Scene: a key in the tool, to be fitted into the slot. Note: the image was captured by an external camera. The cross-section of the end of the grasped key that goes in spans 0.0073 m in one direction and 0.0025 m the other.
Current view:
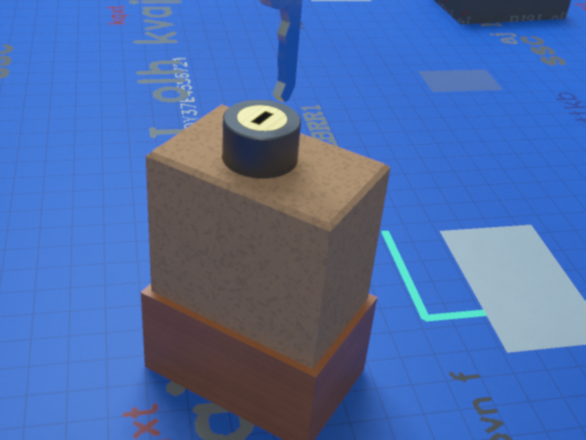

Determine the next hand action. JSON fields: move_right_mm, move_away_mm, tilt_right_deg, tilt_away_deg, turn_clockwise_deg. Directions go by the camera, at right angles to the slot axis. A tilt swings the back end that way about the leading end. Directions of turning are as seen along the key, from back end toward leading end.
{"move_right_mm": -5.2, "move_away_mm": 1.5, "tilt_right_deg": 0, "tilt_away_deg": 4, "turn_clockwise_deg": -3}
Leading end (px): (283, 99)
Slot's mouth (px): (262, 118)
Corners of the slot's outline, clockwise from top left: (249, 122), (265, 110), (274, 114), (259, 125)
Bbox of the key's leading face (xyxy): [276, 96, 289, 102]
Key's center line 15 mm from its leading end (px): (286, 48)
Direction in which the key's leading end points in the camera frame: [-0.07, 0.76, 0.64]
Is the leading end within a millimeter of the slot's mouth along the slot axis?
No
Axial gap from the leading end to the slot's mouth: 7 mm
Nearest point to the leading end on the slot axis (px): (263, 95)
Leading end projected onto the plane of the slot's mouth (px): (281, 122)
